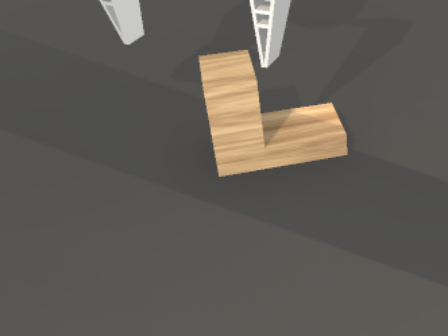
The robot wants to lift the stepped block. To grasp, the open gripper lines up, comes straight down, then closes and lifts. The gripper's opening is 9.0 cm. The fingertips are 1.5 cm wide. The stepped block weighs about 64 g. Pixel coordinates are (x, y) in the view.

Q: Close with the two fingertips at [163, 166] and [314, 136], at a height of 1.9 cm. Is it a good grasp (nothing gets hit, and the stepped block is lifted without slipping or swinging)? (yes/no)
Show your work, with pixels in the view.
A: Way in: clear.
The fingers overlap it by 4.3 cm from their tips.
Width at the pads: 2.9 cm
Once gripped, the pads press on it head-on.
Weight: about 64 g
Center of mass: [254, 119], 2.3 cm horizontally from the middle of where it's gripped
The pads can hold that.
Answer: yes
